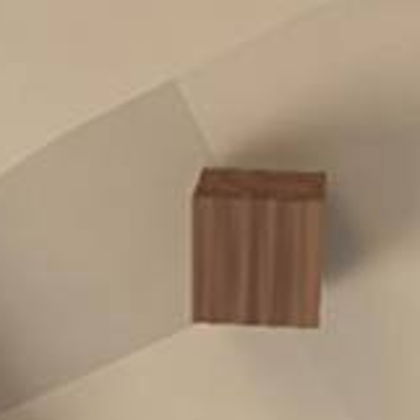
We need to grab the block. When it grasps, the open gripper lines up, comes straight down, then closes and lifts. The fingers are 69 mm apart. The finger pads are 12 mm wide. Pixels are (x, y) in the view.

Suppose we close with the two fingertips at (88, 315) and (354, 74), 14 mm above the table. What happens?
A finger catches its edge, and pushes it aside.
